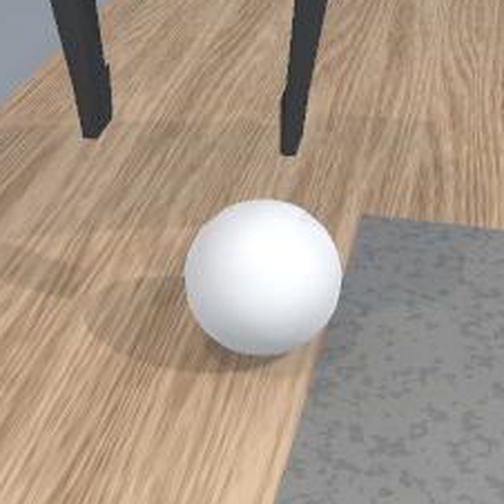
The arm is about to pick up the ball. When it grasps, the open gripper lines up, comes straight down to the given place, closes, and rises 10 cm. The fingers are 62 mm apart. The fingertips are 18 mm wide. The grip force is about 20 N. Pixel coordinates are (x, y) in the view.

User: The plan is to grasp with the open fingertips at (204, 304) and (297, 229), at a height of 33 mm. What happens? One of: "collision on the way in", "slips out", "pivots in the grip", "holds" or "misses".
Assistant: holds
